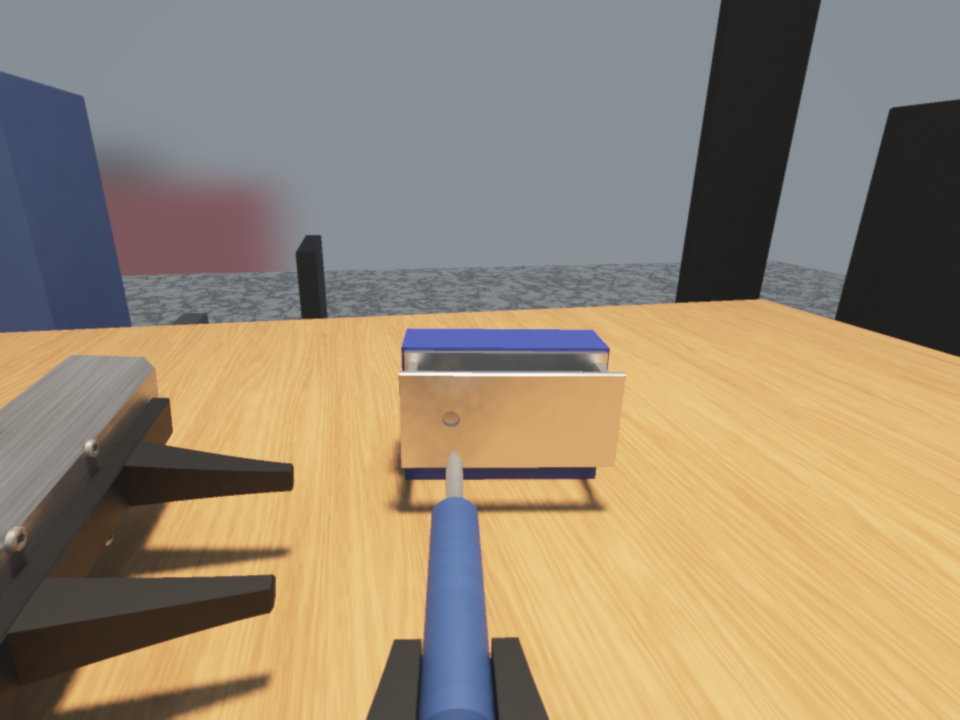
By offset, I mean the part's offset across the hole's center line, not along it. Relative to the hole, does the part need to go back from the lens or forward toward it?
Back from the lens, 1.1 mm.
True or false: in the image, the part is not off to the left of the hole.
True
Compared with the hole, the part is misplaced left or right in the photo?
Right
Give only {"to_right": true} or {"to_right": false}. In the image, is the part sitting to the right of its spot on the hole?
{"to_right": true}
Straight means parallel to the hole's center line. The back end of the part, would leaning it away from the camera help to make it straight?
Yes
